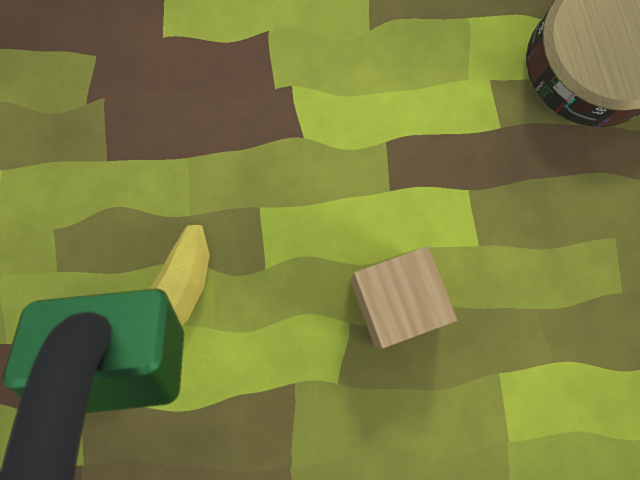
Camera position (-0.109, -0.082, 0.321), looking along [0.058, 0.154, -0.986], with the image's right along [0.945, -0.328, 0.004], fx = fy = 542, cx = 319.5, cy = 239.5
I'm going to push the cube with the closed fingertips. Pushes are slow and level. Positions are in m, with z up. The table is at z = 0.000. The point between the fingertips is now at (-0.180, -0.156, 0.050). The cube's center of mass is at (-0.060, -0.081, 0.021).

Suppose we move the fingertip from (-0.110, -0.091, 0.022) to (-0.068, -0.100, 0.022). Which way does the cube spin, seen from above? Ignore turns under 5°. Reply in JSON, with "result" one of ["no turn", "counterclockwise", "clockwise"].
{"result": "counterclockwise"}
